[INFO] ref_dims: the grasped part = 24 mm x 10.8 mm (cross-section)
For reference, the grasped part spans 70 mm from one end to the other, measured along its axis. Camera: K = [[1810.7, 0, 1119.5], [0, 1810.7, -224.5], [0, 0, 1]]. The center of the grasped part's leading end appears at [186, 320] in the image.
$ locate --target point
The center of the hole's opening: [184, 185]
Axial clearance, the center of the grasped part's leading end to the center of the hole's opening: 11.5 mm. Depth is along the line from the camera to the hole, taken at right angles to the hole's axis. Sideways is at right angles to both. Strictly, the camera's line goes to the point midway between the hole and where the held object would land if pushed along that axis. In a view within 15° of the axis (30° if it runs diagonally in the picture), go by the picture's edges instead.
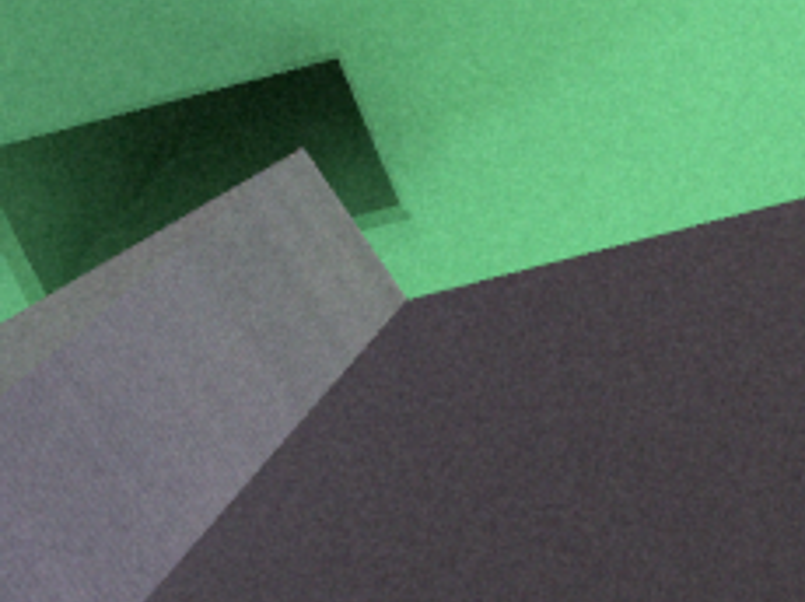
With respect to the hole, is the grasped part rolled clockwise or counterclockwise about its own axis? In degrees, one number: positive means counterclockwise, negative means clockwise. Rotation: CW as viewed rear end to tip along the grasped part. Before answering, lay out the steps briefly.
Across its tip, its midline runs from [133, 246] to [238, 394]
Matched to the hole, that would run from [155, 237] to [216, 403]
So it's rolled about 16° counterclockwise
So: 16

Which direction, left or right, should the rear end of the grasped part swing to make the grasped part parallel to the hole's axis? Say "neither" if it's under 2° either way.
right

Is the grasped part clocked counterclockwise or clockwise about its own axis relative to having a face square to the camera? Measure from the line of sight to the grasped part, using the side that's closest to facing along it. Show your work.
Across its tip, its midline runs from [133, 246] to [238, 394]
Square to the camera, that would run from [119, 256] to [252, 384]
So it's rolled about 11° clockwise
So: clockwise

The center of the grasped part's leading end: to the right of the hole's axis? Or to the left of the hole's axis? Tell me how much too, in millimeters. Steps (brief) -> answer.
Tip at [186, 320], hole at [184, 185]
Gap along the axis ≈ 11.5 mm
Pushed straight in, it lands at [263, 218]
Its miss has a component of 83.1 px right
Scale that way ≈ 16.01 px/mm
Offset = 83.1 / 16.01 = 5.2 mm
So: right, 5.2 mm

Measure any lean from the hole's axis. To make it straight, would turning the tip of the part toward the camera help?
Yes

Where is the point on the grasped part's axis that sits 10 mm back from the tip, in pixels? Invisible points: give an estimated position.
[90, 407]

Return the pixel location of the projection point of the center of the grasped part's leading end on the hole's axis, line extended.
[97, 285]

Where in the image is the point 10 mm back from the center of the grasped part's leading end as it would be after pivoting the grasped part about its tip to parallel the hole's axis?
[104, 428]
